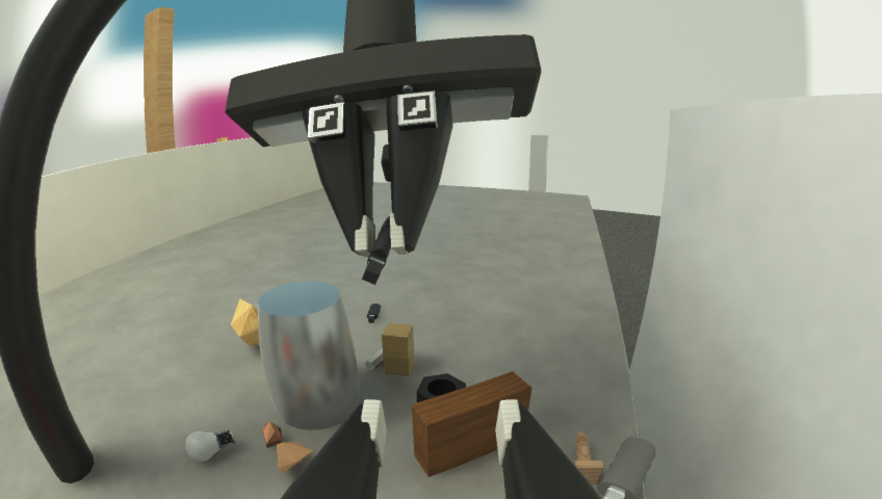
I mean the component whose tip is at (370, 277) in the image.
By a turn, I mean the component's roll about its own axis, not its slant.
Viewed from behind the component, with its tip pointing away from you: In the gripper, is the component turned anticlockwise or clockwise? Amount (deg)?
30° anticlockwise
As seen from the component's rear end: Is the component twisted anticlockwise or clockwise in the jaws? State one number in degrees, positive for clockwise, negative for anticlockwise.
-30
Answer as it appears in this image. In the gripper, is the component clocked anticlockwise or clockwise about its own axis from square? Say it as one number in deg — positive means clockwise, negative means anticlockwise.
30
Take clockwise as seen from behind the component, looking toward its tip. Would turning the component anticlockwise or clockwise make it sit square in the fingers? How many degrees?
30° clockwise
